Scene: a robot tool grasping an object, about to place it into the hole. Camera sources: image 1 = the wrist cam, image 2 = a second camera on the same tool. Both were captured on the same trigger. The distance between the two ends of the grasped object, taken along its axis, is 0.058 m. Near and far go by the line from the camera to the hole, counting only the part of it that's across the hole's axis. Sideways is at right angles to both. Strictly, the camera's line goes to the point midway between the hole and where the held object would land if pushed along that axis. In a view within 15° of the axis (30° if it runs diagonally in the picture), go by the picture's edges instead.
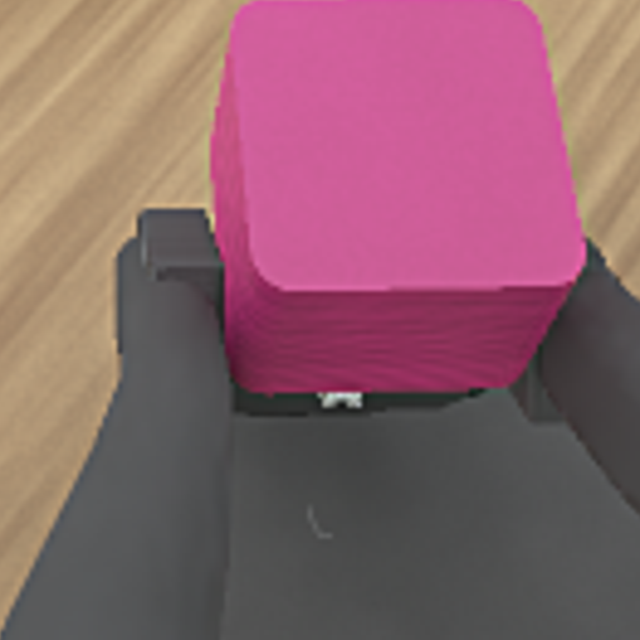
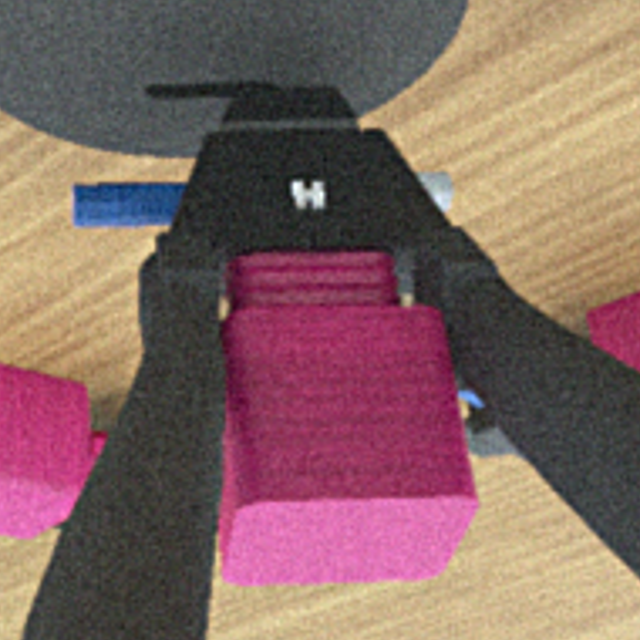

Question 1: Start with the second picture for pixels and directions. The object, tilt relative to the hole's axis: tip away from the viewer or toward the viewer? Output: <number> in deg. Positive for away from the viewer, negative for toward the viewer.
+1
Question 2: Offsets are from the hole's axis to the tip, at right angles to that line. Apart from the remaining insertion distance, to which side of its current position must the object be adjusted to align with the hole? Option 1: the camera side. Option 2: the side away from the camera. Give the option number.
2
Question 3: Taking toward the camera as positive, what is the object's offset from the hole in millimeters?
1.3 mm
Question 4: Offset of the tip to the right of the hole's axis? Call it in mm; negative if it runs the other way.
+9.7
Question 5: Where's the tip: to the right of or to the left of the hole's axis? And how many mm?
Right, 9.7 mm
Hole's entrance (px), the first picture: [396, 382]
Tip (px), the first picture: [308, 403]
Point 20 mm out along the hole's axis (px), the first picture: [428, 300]
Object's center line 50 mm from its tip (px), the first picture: [386, 180]
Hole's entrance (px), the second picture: [211, 90]
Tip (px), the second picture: [285, 91]
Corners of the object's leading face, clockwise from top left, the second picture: [235, 86], [337, 85], [335, 96], [233, 97]
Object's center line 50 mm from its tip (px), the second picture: [335, 470]
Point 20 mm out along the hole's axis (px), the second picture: [224, 224]
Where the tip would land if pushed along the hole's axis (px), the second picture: [283, 77]
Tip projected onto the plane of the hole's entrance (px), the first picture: [306, 411]
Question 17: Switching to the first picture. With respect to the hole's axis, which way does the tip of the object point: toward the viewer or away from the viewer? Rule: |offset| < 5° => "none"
none
